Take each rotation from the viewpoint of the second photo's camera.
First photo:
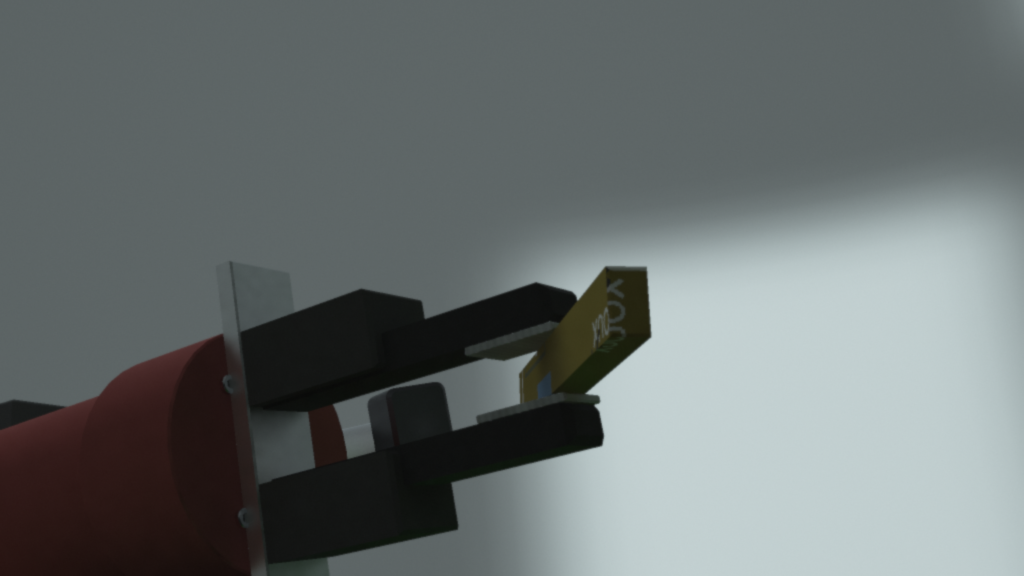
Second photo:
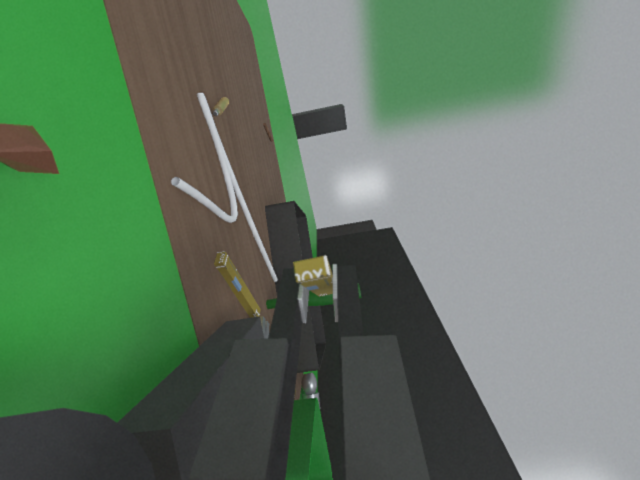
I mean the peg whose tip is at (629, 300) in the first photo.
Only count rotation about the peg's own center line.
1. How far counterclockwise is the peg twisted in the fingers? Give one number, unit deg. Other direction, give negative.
8
